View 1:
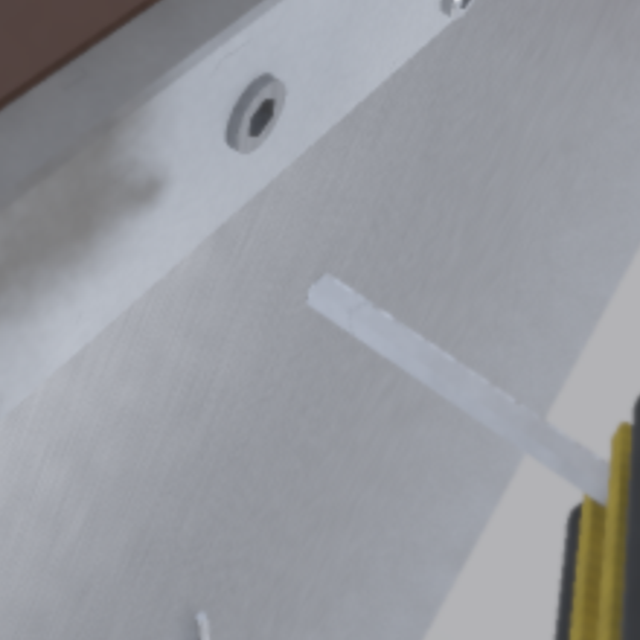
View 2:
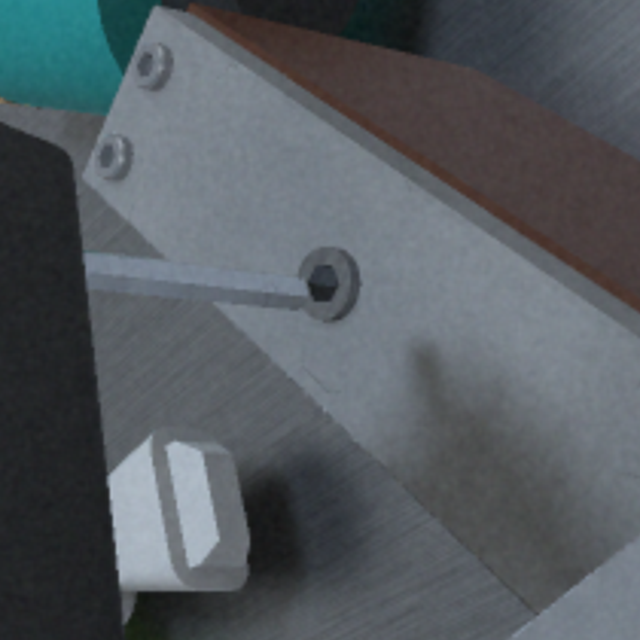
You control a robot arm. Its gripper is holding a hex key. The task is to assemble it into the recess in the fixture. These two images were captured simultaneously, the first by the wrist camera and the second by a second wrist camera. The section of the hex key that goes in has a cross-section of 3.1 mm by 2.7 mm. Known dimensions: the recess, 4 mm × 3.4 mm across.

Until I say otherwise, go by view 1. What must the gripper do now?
Tilt the hex key's back end 2 degrees up in the image, pivoting on its tip. Turn it 11 degrees counterclockwise, as seen from its back end. Shift the hex key 9.3 mm up in the image and 4.0 mm away from the camera. Then push it straight in.
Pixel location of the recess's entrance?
(261, 117)
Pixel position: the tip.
(316, 288)
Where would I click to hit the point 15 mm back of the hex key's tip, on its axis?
(473, 393)
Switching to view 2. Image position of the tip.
(296, 293)
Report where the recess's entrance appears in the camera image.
(323, 283)
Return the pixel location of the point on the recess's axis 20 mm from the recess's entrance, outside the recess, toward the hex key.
(146, 257)
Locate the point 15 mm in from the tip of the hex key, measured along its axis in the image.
(154, 277)
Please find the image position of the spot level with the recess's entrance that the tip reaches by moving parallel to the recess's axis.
(408, 308)
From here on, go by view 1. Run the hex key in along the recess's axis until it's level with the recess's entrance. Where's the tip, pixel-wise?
(186, 207)
